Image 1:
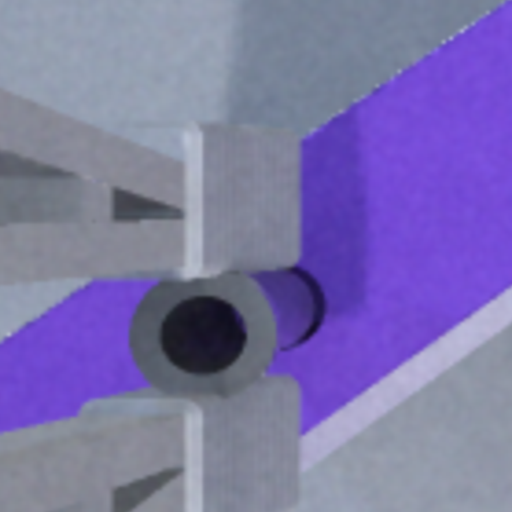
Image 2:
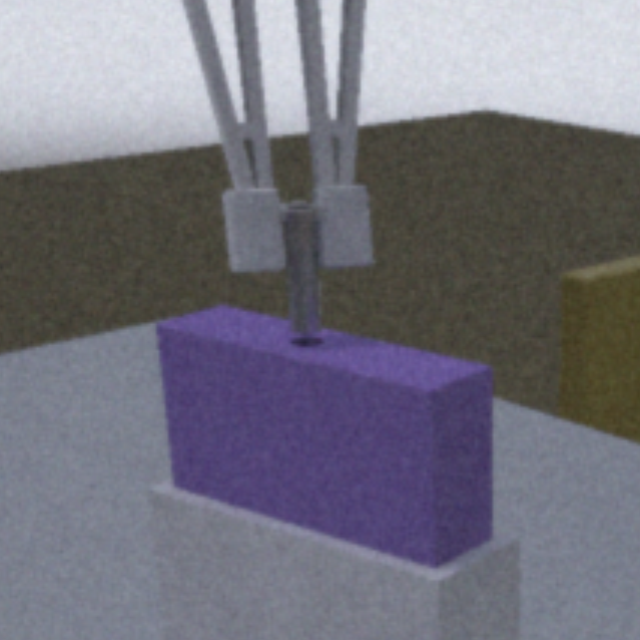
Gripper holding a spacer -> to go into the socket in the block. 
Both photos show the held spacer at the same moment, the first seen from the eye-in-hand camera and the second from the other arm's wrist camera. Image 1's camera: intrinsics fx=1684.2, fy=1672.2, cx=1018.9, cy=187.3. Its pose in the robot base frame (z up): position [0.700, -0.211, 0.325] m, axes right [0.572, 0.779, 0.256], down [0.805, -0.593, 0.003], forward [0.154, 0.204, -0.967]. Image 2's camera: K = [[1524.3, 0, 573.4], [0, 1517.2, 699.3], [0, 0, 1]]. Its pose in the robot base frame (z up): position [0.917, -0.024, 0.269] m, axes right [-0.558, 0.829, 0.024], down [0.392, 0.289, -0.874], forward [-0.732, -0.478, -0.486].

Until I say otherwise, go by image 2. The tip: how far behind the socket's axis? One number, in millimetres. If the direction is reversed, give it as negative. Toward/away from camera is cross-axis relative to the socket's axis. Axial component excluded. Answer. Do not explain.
0.2
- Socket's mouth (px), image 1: [278, 306]
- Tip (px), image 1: [270, 308]
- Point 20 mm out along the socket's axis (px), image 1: [227, 328]
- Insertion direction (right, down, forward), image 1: [-0.26, 0.00, 0.97]
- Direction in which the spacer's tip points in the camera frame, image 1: [-0.26, 0.00, 0.97]
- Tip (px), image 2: [305, 329]
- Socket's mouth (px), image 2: [306, 341]
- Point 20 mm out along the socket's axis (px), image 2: [300, 240]
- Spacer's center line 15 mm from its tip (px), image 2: [301, 253]
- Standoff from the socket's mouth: 2.3 mm
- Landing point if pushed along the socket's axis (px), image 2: [306, 341]
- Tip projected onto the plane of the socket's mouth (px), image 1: [275, 306]
